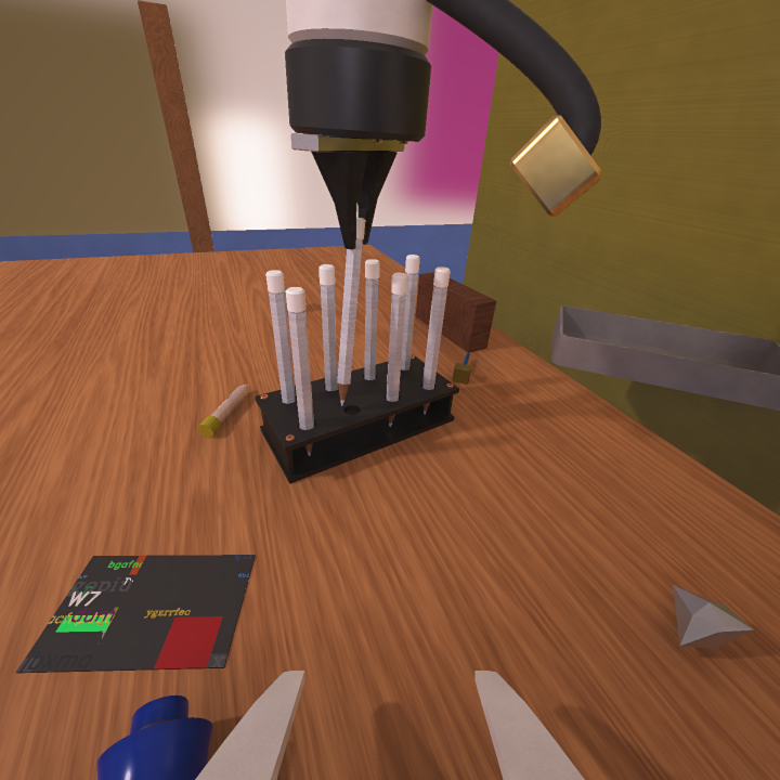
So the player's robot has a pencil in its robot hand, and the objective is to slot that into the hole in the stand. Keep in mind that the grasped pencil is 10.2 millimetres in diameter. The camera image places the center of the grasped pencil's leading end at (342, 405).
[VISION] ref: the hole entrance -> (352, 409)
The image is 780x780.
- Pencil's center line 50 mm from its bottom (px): (347, 336)
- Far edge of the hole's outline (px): (351, 405)
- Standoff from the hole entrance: 5.4 mm
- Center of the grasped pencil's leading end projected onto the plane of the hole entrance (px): (342, 411)
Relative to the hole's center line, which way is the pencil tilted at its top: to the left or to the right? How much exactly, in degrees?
Right, 5°
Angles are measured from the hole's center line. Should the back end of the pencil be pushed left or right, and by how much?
Left, 5°
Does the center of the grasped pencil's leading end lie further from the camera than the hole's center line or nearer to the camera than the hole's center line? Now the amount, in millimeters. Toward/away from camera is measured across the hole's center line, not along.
Nearer, 1.7 mm
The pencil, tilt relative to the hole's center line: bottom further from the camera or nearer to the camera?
Nearer
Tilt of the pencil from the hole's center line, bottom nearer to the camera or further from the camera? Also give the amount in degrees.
Nearer, 10°
